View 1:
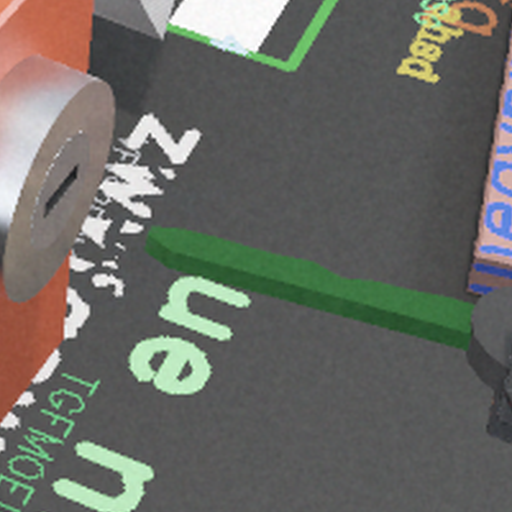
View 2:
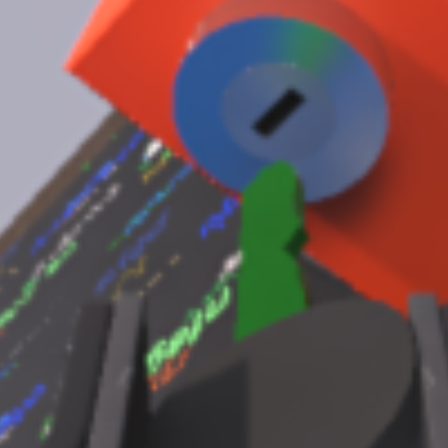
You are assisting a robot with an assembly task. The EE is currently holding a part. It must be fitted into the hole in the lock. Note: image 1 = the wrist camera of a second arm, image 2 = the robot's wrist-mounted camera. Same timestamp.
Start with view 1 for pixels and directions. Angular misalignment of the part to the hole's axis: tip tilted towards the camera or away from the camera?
Towards
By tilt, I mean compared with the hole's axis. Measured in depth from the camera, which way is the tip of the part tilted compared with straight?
Toward the camera
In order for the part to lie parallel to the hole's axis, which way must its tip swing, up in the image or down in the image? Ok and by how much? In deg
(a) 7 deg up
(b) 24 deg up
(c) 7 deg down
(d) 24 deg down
a
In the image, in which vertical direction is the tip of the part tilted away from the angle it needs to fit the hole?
Down
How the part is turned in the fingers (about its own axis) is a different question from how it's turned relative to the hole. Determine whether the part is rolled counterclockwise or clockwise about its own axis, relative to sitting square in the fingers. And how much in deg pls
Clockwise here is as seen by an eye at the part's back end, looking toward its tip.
Counterclockwise, 30 deg
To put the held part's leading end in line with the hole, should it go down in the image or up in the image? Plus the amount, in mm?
Up, 1.0 mm
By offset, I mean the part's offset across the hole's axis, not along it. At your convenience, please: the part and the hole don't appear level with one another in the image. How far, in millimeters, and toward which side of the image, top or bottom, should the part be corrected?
Toward the top, 1.0 mm
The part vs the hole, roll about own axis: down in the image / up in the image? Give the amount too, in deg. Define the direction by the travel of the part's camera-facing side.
Up, 20 deg
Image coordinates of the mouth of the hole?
(60, 191)
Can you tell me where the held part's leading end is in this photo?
(147, 238)
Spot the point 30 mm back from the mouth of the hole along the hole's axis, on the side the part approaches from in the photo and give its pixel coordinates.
(330, 304)
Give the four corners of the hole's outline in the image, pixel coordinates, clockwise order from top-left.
(77, 162), (76, 178), (43, 220), (44, 204)
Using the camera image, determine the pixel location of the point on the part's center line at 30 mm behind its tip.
(440, 319)
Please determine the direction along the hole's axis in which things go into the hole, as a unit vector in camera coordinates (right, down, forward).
[-0.87, -0.31, 0.39]
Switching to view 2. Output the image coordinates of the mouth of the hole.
(278, 113)
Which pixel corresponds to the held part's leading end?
(276, 171)
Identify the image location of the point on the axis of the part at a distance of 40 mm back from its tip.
(276, 385)
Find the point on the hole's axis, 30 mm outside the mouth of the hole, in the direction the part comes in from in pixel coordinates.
(231, 278)
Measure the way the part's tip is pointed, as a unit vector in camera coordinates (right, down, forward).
[0.00, -0.32, 0.95]
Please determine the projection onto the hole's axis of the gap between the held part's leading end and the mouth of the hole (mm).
10.1 mm
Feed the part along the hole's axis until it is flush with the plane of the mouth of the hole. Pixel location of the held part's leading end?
(289, 120)
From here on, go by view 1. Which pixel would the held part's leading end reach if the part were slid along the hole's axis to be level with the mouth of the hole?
(60, 201)
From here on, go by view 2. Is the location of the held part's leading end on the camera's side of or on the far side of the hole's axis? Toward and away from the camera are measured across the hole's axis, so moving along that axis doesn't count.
Far side
